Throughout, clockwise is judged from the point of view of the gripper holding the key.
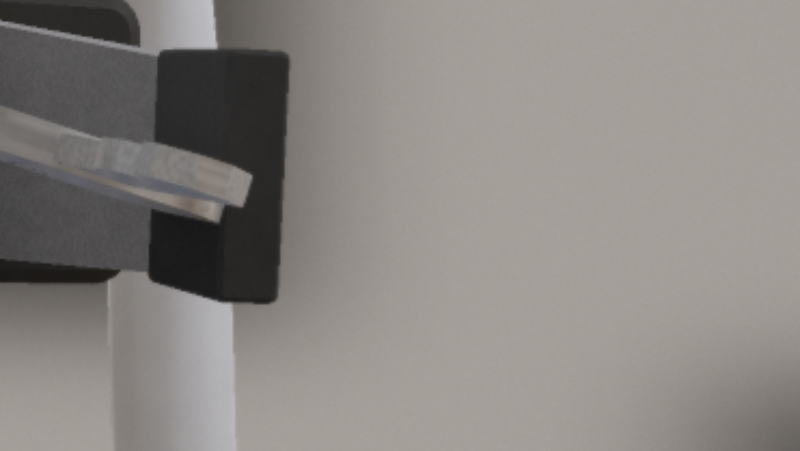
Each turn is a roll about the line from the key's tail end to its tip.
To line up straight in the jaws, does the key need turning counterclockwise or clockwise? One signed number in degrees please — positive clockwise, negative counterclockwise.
15.6
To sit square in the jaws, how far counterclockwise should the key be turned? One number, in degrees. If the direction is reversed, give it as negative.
-15.6
